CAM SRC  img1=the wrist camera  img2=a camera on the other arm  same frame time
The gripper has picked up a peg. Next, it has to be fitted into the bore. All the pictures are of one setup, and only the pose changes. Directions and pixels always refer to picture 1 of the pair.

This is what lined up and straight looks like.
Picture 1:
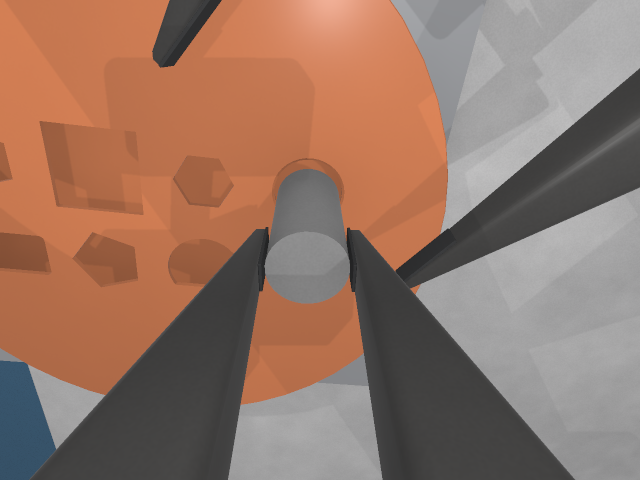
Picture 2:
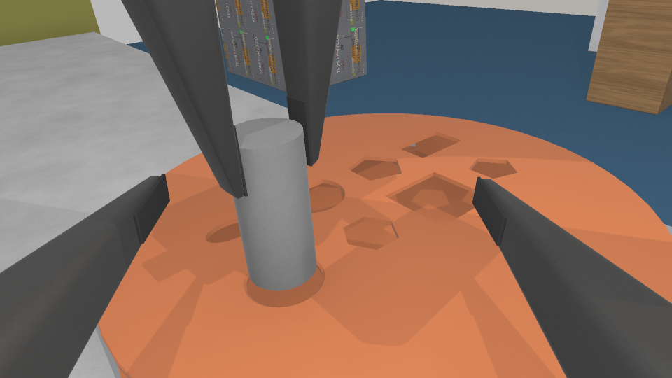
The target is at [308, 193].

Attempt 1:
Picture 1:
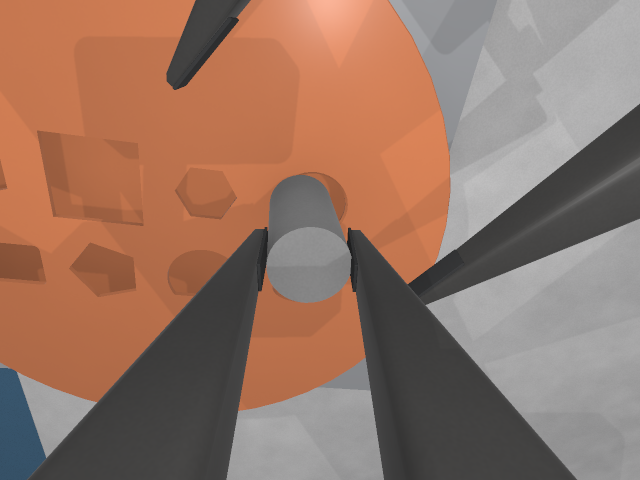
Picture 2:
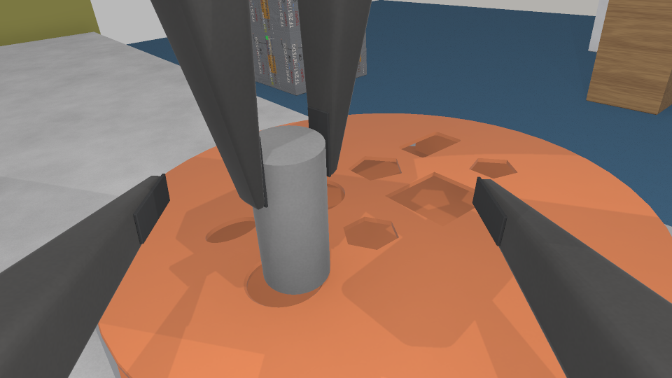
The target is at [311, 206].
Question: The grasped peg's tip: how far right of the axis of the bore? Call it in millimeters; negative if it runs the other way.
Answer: -4.5
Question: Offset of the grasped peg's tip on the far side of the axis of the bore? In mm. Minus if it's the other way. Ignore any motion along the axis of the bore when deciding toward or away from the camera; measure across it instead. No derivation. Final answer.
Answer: -2.1
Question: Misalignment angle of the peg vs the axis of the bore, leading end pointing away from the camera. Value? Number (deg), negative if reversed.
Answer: 5

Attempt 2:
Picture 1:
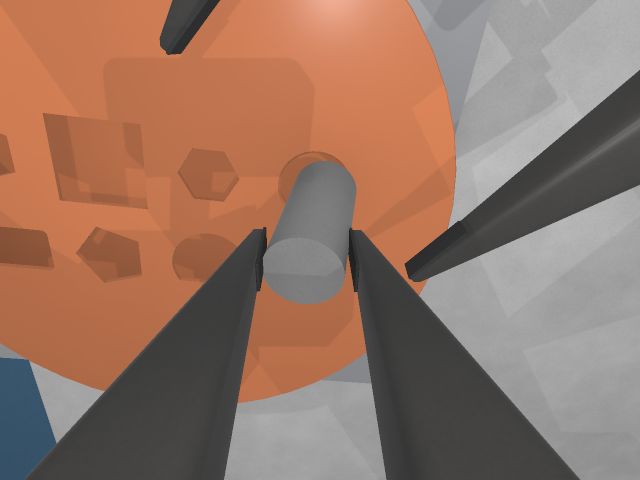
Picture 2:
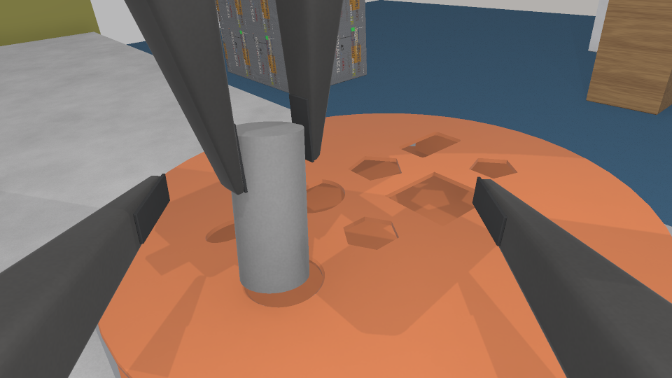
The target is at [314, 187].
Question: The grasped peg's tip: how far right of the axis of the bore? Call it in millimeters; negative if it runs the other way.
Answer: 4.2
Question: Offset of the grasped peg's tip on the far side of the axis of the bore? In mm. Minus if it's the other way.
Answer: -0.4
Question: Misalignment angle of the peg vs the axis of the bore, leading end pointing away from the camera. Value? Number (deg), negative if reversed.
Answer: -5

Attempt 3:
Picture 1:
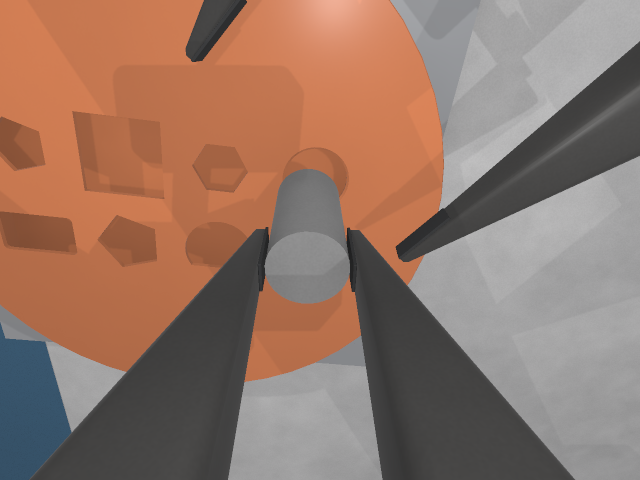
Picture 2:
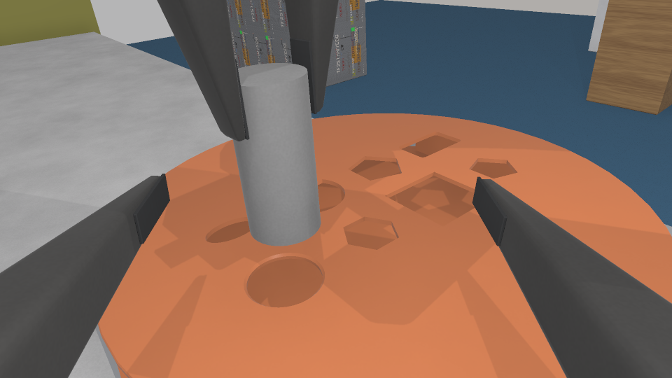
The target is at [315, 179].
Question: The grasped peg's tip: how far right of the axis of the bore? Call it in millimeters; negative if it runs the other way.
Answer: -3.3
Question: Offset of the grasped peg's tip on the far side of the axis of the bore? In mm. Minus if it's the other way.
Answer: -0.5
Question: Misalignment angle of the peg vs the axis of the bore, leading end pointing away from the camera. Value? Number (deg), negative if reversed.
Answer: 0

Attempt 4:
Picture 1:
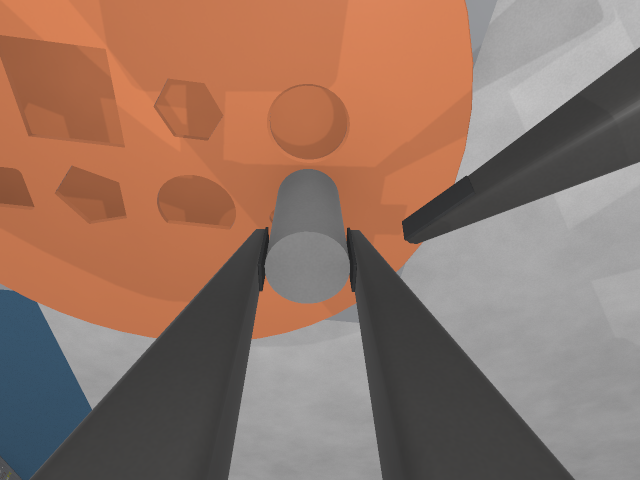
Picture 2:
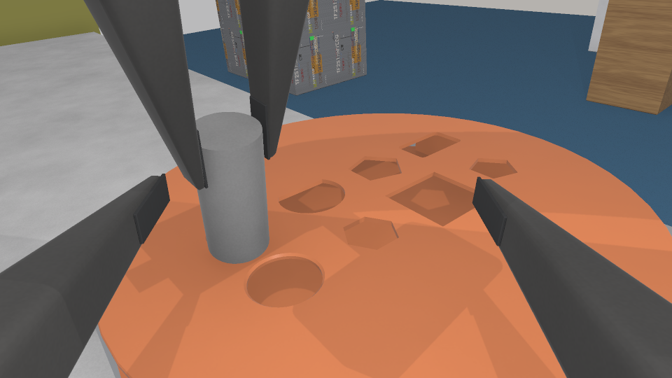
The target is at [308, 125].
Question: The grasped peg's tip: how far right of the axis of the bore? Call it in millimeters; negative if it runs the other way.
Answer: 2.1
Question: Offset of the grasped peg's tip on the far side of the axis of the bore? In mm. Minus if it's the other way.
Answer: 28.9
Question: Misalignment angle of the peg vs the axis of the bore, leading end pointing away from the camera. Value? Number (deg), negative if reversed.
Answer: 11

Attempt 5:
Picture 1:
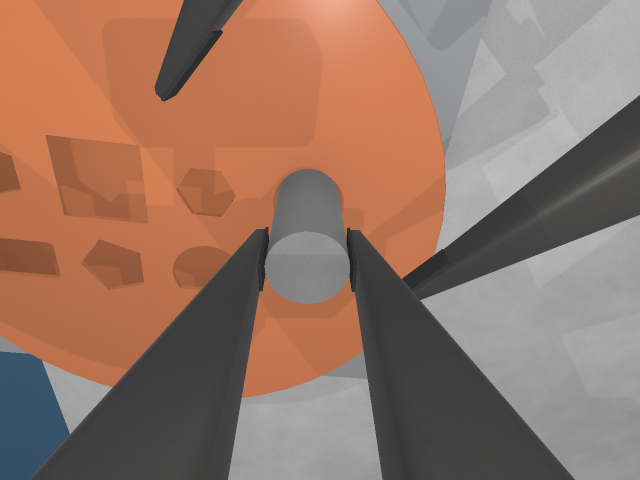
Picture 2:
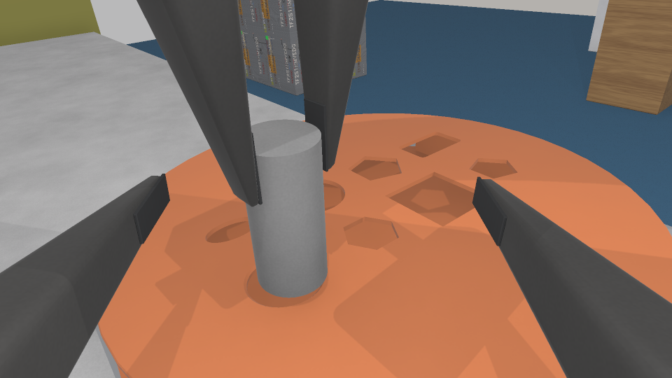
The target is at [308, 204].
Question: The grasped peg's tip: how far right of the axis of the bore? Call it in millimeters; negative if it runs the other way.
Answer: -0.2
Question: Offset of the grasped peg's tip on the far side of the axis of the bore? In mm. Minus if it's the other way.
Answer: -5.7
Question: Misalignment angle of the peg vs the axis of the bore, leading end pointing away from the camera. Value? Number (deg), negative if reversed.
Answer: 3
